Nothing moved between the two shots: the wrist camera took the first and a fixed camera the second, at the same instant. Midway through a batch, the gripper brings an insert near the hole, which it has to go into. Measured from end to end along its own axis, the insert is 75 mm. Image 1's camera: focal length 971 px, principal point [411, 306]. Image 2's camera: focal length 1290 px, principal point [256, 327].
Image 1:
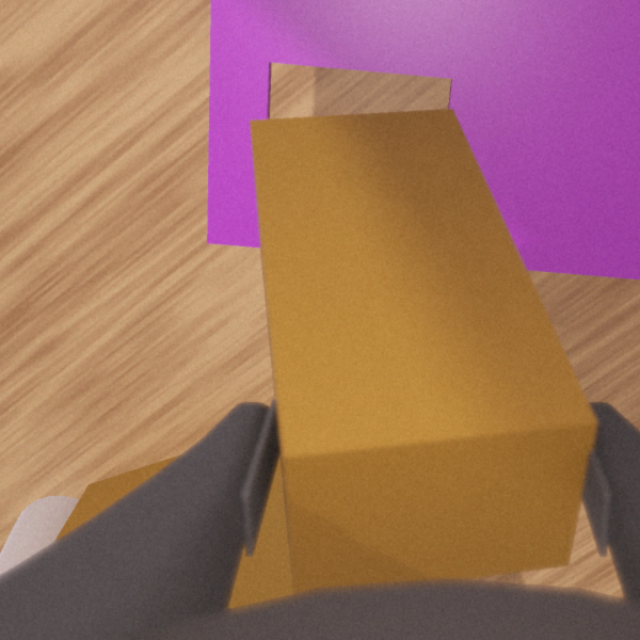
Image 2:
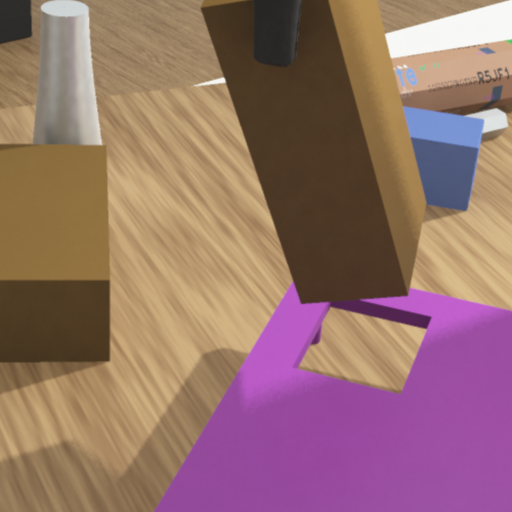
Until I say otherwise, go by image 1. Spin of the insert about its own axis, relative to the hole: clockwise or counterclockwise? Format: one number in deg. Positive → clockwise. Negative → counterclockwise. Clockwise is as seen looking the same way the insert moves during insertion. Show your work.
Across its tip, its midline runs from [254, 185] to [449, 172]
Matched to the hole, that would run from [254, 178] to [448, 180]
So it's rolled about 5° counterclockwise
Final answer: -5
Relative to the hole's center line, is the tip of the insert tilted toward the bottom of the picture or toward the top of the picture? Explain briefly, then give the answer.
Tip at [353, 179]
50 mm back along its center line: [402, 371]
If it were straight, that would be at [330, 269]
The difference has a component of 111.2 px toward the bottom of the picture
At about 7.28 px/mm, that's 111.2 / 7.28 = 15.3 mm
Its back end leans asin(15.3 / 50) = 18° that way, so its tip points toward the top of the picture
Final answer: up
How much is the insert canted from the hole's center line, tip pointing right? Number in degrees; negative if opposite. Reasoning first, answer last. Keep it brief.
Tip at [353, 179]
50 mm back along its center line: [402, 371]
If it were straight, that would be at [330, 269]
The difference has a component of 68.6 px right
At about 7.8 px/mm, that's 68.6 / 7.8 = 8.8 mm
Its back end leans asin(8.8 / 50) = 10° that way, so its tip points left
Final answer: -10
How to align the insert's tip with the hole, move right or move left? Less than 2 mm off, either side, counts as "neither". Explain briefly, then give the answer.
Tip at [353, 179], hole at [356, 138]
Gap along the axis ≈ 24.9 mm
Pushed straight in, it lands at [360, 151]
Its miss has a component of 4.3 px right
Scale that way ≈ 5.11 px/mm
Offset = 4.3 / 5.11 = 0.8 mm
Final answer: neither
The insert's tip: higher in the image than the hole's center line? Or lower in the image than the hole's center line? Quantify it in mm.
lower, 2.5 mm
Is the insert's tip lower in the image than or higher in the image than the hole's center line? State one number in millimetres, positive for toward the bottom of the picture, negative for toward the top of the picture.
2.5
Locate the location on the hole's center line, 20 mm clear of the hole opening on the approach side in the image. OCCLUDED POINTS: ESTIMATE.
[350, 159]
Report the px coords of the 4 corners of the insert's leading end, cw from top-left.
[249, 120], [453, 108], [445, 231], [259, 245]
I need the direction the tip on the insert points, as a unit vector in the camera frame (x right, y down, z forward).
[-0.17, -0.61, 0.77]
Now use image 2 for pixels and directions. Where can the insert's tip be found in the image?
[365, 252]
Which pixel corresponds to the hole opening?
[364, 341]
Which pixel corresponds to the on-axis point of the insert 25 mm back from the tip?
[339, 163]
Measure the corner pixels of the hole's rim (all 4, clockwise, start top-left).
[332, 293], [432, 316], [400, 394], [292, 367]
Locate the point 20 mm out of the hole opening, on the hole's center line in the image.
[374, 270]
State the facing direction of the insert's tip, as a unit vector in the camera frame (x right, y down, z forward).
[0.28, 0.74, 0.62]
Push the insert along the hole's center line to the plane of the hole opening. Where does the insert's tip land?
[353, 341]
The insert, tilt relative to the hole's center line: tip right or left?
right
